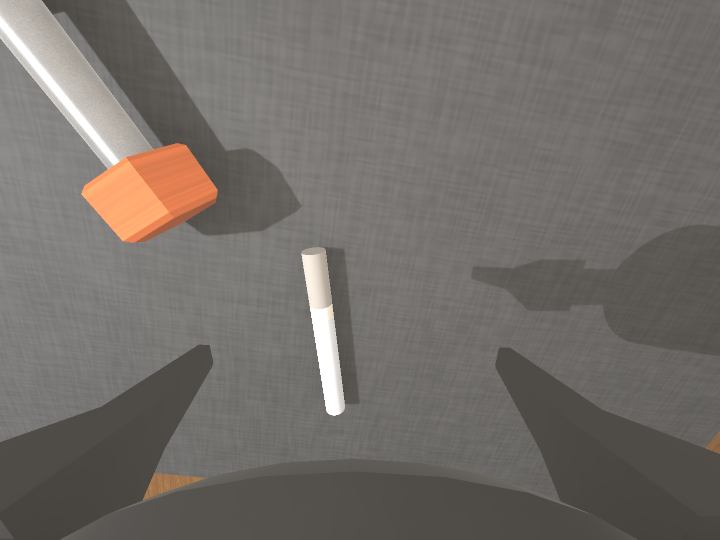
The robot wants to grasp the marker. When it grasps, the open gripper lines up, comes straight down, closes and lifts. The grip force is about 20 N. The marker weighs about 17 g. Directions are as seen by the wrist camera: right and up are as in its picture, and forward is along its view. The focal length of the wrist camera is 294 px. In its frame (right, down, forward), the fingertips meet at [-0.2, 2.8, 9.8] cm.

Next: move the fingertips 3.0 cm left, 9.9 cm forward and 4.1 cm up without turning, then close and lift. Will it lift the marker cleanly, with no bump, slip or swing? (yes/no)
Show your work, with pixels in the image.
Open fingertips: [241, 250] and [383, 252]
Their height above the table: 0.8 cm
Way in: clear.
The fingers overlap it by 0.9 cm from their tips.
Width at the pads: 1.5 cm
Once gripped, the pads press on it head-on.
Weight: about 17 g
Center of mass: [325, 338], 6.8 cm horizontally from the middle of where it's gripped
The pads can hold that.
Answer: yes

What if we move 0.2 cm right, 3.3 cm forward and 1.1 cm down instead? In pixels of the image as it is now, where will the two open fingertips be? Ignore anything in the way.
[252, 356] and [466, 358]

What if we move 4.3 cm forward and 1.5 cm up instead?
[257, 297] and [455, 299]

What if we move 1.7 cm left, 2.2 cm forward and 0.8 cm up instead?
[196, 318] and [430, 320]

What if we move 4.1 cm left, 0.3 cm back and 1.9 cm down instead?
[80, 416] and [375, 418]
